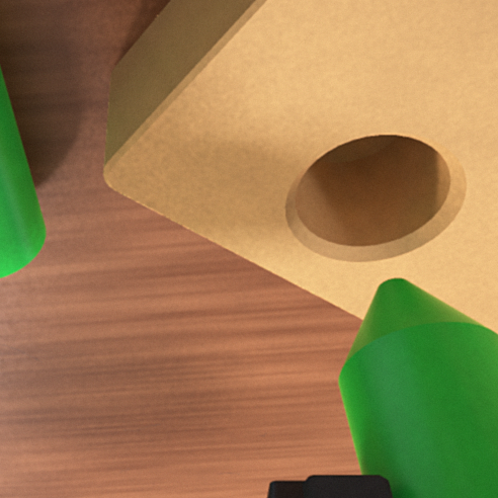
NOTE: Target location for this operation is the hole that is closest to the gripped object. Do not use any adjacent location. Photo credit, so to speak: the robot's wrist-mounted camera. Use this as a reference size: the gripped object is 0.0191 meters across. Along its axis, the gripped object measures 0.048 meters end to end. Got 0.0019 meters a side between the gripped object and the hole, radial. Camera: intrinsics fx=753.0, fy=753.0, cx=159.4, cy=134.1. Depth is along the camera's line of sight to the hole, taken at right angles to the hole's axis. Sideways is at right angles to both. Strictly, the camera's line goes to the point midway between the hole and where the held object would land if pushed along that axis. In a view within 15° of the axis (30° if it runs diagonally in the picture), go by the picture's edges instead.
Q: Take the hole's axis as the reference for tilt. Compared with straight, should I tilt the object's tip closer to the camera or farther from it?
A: Farther from the camera.
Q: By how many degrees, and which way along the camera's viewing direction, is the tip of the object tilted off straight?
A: 4° toward the camera
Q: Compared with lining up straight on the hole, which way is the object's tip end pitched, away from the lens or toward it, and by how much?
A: Toward the lens, 4°
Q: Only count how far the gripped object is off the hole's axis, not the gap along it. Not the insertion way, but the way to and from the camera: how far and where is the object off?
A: 3.8 mm too close to the camera
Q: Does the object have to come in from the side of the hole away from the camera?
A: No
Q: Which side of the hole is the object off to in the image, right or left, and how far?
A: Left, 1.2 mm
